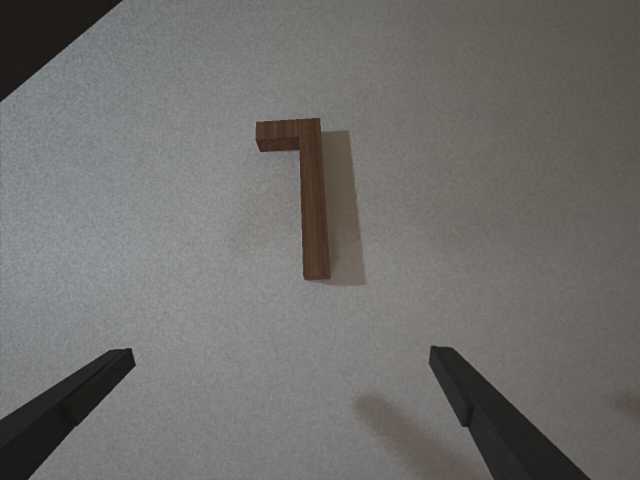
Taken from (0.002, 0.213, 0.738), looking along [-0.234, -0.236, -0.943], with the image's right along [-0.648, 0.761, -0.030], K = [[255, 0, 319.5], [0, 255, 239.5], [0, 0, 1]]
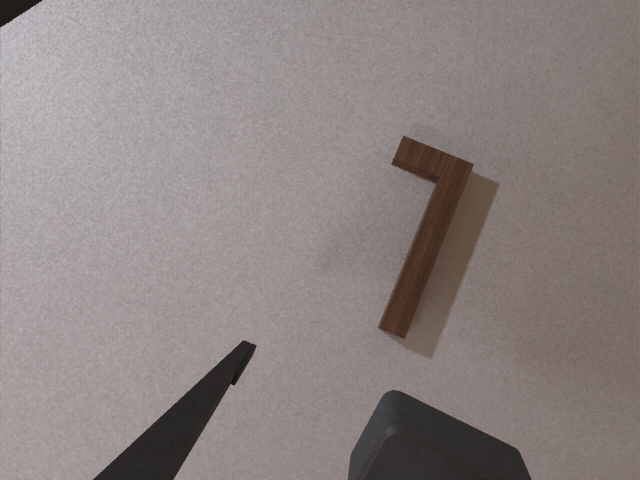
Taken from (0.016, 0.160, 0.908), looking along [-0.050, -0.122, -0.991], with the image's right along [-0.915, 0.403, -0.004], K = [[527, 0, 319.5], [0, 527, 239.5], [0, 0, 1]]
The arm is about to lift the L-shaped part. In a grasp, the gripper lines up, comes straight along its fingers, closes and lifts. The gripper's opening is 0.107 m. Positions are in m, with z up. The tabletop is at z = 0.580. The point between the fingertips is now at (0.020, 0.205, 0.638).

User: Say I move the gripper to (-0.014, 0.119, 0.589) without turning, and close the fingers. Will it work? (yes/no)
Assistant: no
